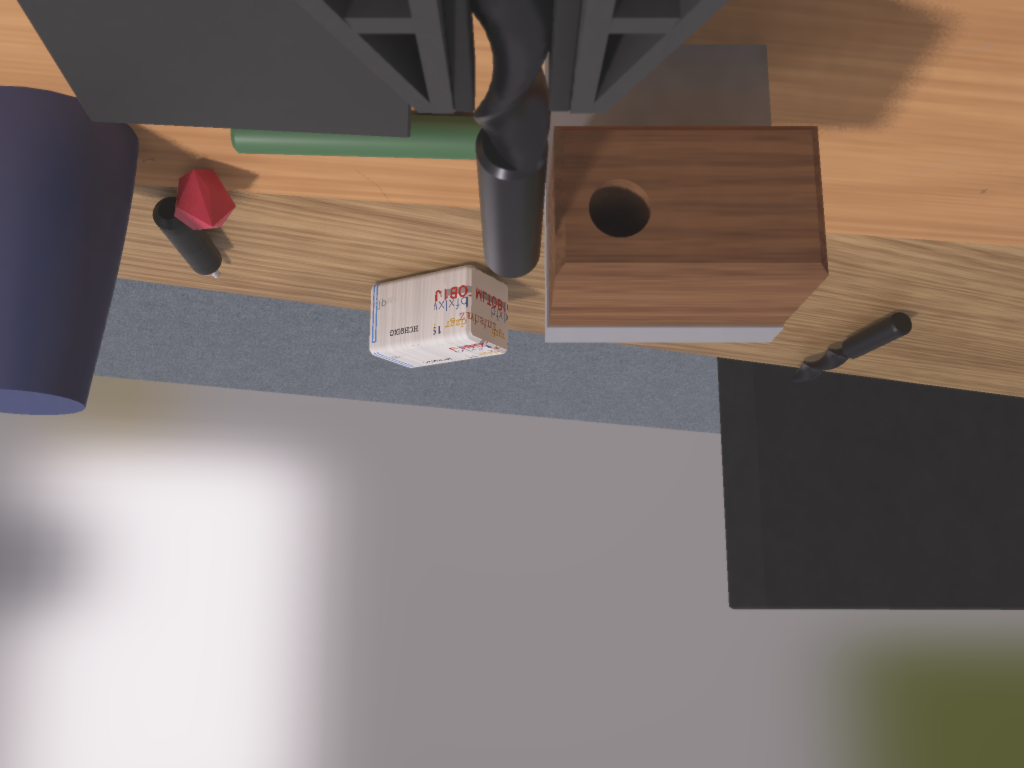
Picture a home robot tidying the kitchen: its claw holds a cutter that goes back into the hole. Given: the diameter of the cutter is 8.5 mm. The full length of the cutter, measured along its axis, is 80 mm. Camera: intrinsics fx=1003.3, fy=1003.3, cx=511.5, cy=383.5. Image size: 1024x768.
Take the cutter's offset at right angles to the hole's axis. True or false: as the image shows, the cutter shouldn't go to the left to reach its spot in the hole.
True
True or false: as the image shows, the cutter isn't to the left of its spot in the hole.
False
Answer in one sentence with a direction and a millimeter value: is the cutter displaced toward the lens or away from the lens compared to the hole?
It is displaced 9.6 mm toward the lens.
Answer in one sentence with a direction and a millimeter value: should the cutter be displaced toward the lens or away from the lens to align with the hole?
It should be displaced 9.6 mm away from the lens.
